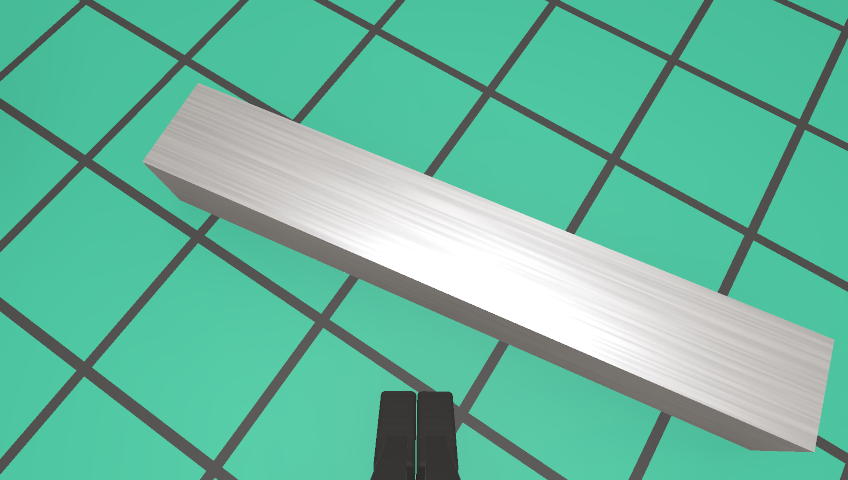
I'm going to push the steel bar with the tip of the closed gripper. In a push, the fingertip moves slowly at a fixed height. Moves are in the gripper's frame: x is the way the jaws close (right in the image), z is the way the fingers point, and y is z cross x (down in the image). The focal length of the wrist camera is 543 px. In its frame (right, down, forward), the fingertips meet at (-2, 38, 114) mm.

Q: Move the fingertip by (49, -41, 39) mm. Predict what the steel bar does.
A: It slides, and turns counterclockwise by about 35° (seen from above).
